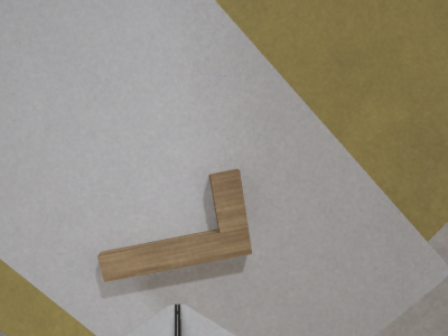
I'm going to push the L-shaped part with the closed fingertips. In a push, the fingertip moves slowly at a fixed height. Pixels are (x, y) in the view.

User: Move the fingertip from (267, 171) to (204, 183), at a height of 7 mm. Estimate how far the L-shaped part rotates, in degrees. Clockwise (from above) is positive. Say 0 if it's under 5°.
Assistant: -17
